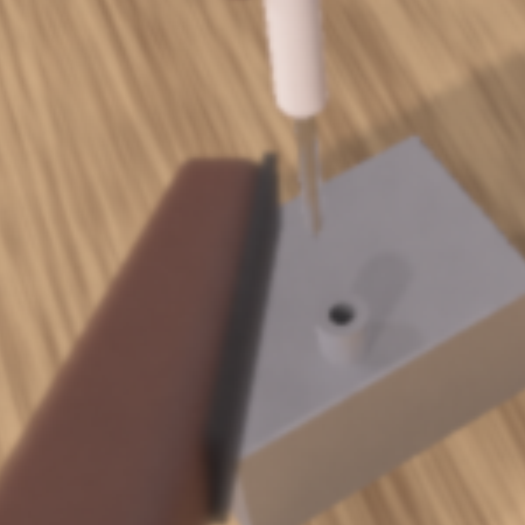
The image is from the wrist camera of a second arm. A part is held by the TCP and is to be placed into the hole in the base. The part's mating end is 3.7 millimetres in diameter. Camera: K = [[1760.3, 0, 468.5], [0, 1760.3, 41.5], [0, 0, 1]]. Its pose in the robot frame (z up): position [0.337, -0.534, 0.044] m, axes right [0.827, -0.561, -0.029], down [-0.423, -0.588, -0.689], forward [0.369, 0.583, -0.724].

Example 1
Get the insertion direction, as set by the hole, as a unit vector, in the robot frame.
[0.00, 0.00, -1.00]
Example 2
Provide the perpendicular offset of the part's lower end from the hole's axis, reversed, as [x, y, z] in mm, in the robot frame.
[3.0, 0.1, 0.0]
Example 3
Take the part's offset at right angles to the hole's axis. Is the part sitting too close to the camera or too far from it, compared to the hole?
Too close
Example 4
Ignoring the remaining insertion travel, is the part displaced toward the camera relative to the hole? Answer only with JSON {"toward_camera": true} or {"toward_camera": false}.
{"toward_camera": true}
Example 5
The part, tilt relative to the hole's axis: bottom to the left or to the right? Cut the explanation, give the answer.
Left
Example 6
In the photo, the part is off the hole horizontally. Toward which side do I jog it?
The right side
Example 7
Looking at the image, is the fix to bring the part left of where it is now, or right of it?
The fix is to bring it right.
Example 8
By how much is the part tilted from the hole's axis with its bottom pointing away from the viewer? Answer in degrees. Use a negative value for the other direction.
3
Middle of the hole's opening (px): [342, 314]
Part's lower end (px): [316, 238]
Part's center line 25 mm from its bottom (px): [308, 156]
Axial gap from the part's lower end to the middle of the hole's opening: 2.65 cm
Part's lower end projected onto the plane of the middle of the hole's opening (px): [329, 321]
